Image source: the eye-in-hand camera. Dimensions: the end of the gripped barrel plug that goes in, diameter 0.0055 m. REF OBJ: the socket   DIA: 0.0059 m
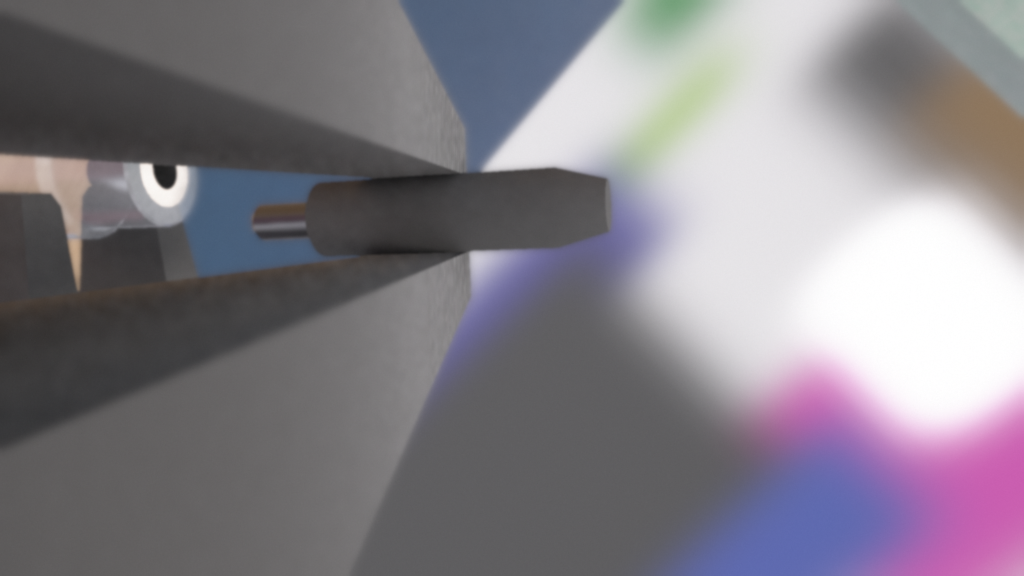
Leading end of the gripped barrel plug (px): (258, 223)
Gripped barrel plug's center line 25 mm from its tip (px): (413, 215)
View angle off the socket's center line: 55 degrees
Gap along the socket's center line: 14 mm
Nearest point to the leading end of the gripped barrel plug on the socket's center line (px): (247, 166)
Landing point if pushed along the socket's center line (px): (177, 225)

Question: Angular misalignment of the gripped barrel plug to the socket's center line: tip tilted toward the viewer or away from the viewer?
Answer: Away

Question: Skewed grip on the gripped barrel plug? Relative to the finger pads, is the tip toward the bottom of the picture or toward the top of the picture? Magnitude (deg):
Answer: 1 degree down

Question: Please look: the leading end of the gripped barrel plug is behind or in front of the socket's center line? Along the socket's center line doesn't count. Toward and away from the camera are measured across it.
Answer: Behind

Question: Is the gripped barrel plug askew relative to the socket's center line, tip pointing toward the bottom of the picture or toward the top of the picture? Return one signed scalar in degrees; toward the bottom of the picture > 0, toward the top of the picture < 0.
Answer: 1
